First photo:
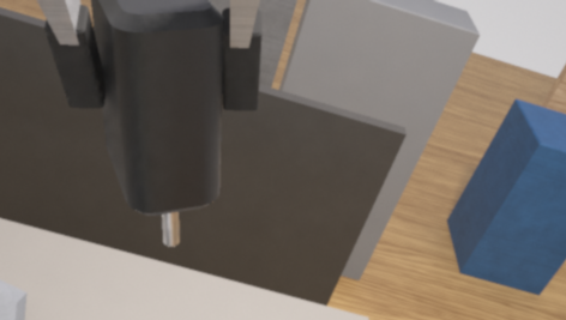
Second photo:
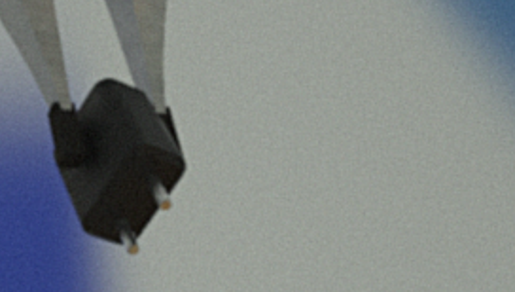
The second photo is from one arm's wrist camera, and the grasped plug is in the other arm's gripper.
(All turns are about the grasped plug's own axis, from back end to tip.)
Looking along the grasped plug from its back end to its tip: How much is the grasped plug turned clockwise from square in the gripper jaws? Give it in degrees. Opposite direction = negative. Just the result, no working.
-19

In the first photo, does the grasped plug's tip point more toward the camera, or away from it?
away

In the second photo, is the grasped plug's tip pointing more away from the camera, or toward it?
toward
